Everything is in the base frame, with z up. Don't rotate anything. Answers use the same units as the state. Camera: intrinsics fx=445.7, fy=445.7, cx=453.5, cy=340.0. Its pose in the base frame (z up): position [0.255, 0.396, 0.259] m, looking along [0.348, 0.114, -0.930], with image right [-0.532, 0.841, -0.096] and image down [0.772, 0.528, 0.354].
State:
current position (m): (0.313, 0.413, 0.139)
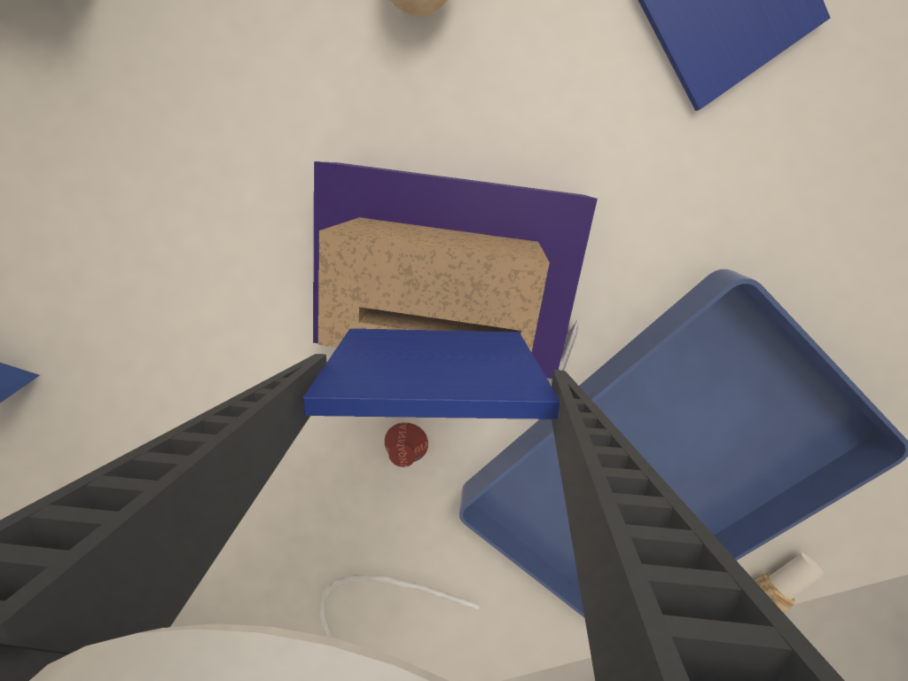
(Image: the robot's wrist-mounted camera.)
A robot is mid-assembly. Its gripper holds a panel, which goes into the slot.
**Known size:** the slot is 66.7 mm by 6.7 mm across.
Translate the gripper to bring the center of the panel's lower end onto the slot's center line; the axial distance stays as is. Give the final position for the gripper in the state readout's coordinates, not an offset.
(0.313, 0.413, 0.139)
